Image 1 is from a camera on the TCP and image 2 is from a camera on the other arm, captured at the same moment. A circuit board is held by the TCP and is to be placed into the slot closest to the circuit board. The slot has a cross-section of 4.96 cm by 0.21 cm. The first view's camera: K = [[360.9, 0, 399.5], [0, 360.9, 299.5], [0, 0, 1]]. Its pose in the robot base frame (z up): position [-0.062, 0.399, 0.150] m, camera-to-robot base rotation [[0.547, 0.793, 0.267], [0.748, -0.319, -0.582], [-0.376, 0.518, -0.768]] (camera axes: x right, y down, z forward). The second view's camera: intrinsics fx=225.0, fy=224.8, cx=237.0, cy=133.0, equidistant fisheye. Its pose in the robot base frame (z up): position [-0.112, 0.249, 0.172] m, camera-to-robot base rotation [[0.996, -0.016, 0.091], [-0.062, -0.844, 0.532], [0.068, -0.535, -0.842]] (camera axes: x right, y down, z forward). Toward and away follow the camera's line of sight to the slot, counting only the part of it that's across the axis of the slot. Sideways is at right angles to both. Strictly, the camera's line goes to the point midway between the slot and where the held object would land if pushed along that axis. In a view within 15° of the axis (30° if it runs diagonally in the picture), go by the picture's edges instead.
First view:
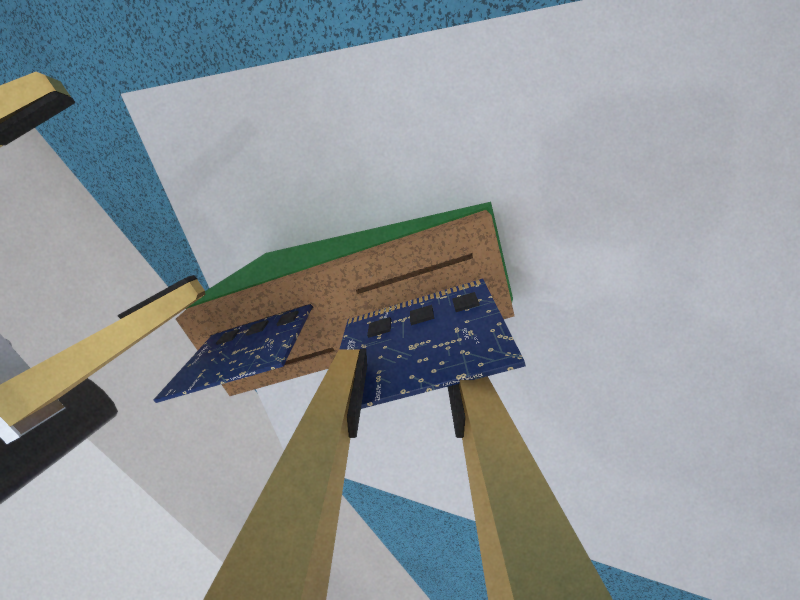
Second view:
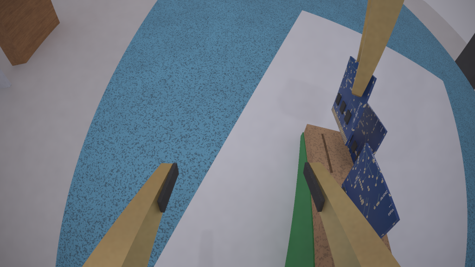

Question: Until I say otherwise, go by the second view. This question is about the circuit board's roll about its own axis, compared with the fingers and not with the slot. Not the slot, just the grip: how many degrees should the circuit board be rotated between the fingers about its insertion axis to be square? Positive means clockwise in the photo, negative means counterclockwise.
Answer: 18°
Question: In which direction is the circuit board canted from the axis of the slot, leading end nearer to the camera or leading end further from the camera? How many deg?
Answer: 0 deg
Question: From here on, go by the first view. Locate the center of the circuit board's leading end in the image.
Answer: (414, 301)
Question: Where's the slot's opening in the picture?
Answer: (413, 274)
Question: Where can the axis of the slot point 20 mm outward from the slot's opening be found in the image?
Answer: (414, 296)
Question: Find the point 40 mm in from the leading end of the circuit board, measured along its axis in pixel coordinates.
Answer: (418, 372)
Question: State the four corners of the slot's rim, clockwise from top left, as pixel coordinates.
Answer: (355, 290), (471, 253), (473, 258), (357, 294)
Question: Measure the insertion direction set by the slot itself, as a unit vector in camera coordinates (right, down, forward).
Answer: [0.01, -0.44, 0.90]
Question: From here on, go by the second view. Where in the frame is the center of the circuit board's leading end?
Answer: (338, 125)
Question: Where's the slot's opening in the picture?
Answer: (326, 150)
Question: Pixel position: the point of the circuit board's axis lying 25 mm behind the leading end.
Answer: (350, 95)
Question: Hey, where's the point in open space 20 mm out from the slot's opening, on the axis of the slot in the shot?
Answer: (336, 129)
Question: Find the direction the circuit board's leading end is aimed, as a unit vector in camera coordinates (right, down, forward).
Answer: [-0.14, 0.81, 0.57]
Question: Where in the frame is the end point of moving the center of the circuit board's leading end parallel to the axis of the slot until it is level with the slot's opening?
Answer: (327, 151)
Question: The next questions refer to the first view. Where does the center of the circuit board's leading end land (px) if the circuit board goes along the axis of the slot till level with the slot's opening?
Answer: (412, 275)
